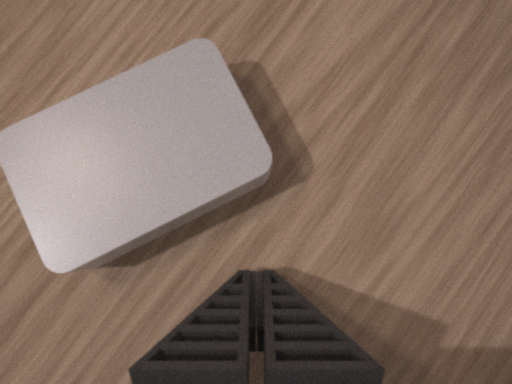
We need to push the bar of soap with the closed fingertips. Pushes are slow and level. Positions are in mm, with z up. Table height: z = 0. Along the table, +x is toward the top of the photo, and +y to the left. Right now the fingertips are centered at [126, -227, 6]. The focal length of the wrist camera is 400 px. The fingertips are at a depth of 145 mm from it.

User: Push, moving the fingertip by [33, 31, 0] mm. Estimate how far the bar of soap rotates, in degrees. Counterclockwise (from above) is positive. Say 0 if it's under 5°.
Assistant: 0
